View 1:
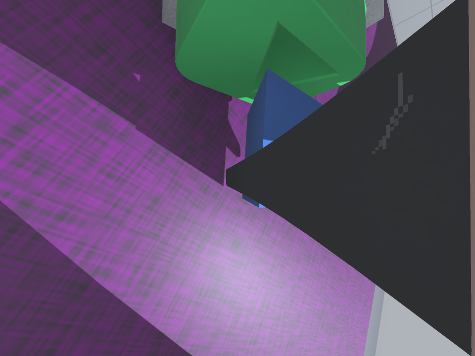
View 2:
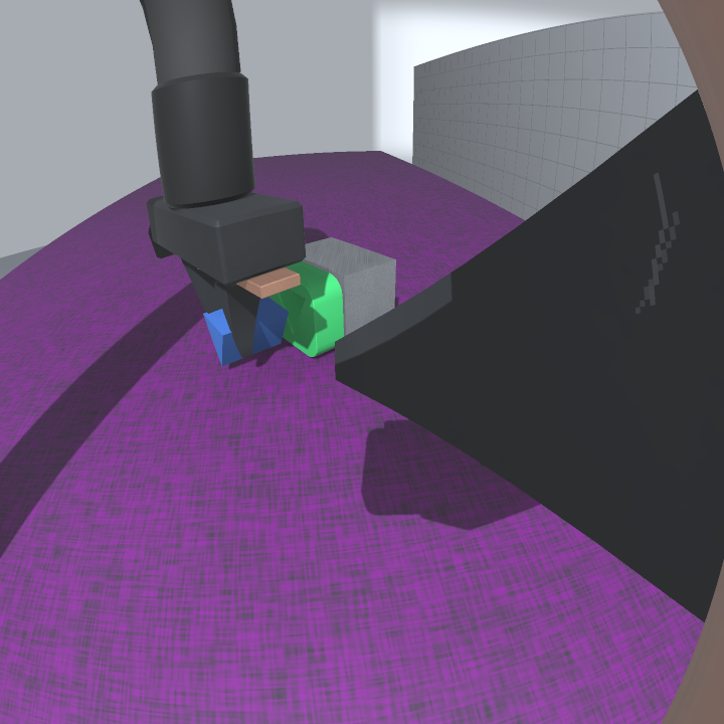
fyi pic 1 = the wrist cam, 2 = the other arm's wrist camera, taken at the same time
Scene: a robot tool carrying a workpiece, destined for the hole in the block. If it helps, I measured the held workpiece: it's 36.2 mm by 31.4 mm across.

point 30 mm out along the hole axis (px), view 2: (249, 319)
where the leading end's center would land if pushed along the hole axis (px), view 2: (290, 311)
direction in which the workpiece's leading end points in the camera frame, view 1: [0.06, -1.00, 0.05]

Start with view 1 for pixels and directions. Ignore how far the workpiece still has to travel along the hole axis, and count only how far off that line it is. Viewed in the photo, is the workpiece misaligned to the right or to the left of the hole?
Left

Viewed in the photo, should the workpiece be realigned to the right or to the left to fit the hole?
Right
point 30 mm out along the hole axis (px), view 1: (287, 143)
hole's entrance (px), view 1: (288, 70)
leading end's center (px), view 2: (277, 316)
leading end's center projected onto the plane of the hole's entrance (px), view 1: (279, 76)

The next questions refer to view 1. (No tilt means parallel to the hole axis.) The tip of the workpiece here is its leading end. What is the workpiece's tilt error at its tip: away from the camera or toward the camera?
The tip is off by 2.4° away from the camera.

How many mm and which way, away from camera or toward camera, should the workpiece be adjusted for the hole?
3.1 mm toward the camera.

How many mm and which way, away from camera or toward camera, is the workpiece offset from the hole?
3.1 mm away from the camera.
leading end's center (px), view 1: (278, 100)
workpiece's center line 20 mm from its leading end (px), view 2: (249, 326)
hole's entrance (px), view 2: (289, 304)
